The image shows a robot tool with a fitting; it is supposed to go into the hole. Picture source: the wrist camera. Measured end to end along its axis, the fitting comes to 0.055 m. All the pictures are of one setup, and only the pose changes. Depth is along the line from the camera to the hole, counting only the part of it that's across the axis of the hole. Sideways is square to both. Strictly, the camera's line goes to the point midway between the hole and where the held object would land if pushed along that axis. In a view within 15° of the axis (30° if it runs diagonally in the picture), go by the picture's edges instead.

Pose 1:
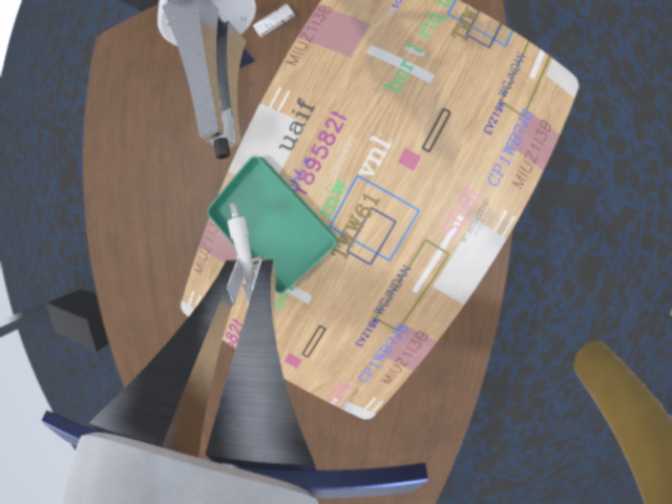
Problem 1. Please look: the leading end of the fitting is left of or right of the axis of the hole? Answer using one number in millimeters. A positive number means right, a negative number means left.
+0.1
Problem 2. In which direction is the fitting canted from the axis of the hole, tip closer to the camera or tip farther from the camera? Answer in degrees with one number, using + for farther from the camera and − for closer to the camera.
0.0
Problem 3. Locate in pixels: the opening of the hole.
(223, 156)

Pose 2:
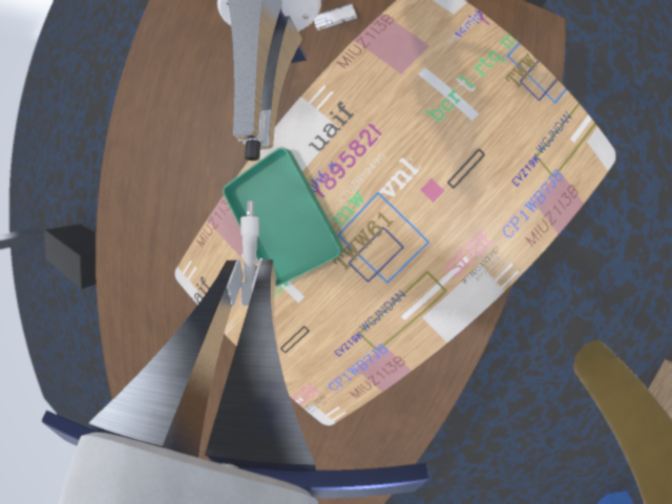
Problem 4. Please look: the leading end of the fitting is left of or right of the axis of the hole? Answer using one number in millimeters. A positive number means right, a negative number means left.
-0.1
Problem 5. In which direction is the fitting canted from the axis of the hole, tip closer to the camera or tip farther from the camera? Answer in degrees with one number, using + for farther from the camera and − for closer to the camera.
+2.2
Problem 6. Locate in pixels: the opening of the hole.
(252, 158)

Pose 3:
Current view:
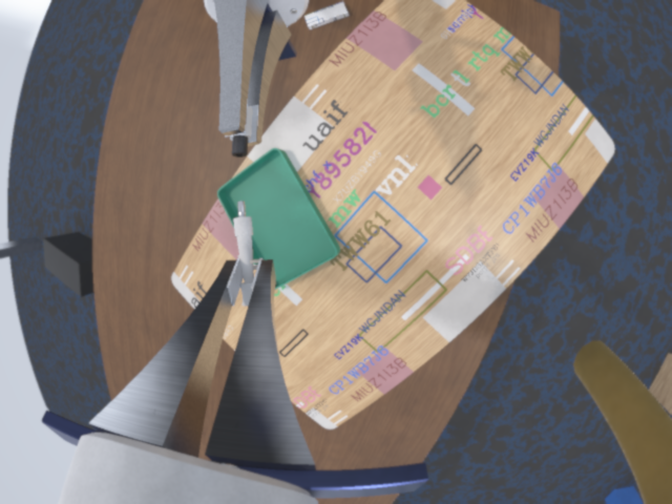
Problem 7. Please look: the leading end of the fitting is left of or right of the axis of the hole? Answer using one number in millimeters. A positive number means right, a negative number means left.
+1.5
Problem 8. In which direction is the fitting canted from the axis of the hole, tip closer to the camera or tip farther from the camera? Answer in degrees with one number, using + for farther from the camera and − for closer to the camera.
-0.3
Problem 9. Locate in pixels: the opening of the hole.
(239, 155)

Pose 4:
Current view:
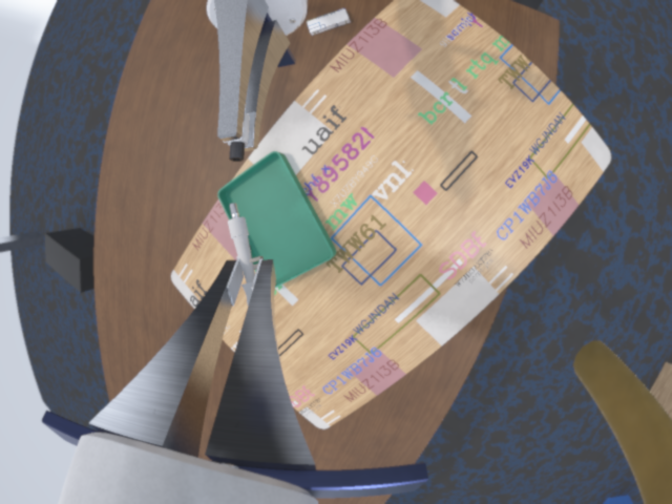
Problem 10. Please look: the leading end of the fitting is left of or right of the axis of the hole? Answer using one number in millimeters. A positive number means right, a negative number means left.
-0.7
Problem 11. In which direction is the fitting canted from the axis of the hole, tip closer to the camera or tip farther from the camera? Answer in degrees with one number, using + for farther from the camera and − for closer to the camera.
+5.2
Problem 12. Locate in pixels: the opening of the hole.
(236, 159)

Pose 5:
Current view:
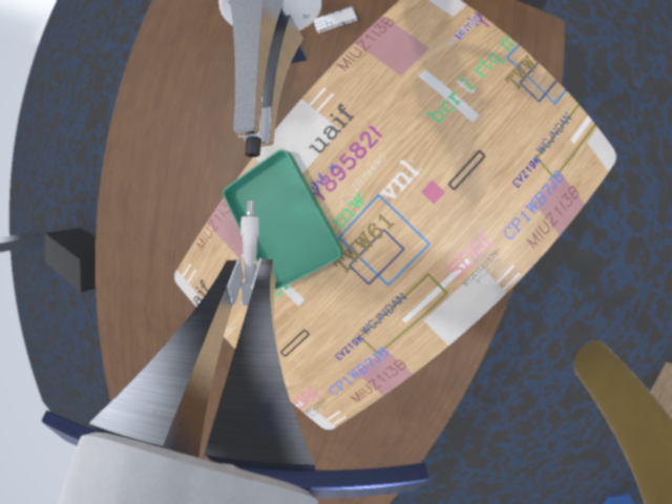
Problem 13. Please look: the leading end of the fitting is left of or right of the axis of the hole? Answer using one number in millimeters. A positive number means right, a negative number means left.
0.0
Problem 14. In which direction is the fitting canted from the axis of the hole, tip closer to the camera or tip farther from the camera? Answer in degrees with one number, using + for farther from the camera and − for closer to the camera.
0.0
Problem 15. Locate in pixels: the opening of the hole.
(252, 155)

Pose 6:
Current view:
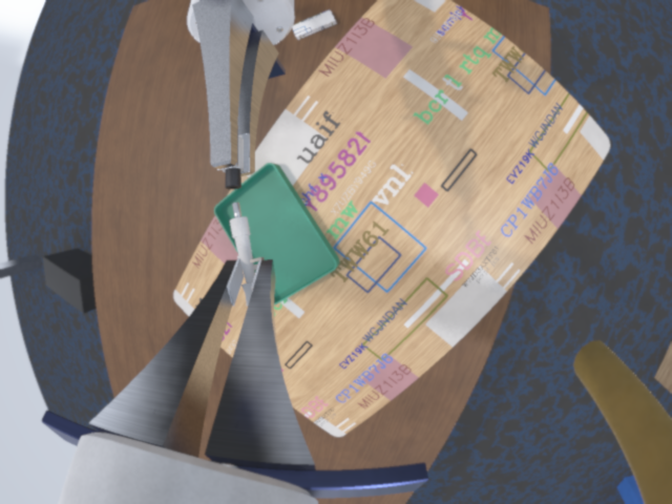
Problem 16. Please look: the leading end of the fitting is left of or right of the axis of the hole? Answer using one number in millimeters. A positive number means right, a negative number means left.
+1.0
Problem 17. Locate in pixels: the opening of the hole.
(233, 187)

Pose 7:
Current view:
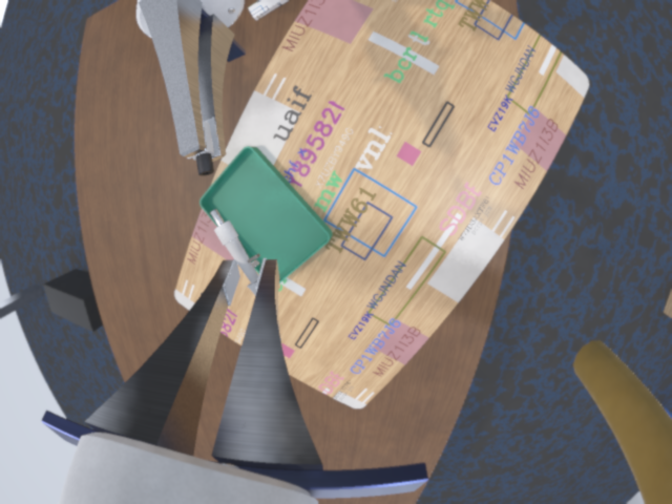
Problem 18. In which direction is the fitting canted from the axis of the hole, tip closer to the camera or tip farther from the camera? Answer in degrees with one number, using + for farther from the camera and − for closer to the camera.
-0.1
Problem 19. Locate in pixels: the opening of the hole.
(206, 173)

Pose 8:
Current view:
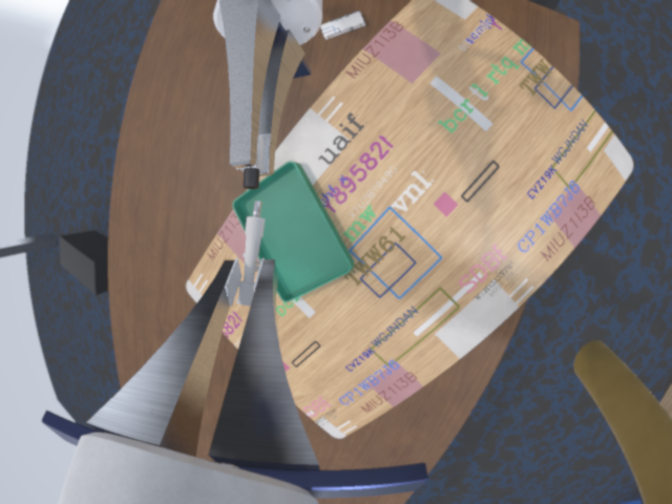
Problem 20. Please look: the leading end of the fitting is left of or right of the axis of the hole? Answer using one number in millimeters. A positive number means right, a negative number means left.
+4.1
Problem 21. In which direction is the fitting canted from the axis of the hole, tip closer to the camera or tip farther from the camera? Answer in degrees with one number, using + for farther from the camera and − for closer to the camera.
-2.7
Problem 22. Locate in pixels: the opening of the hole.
(251, 187)
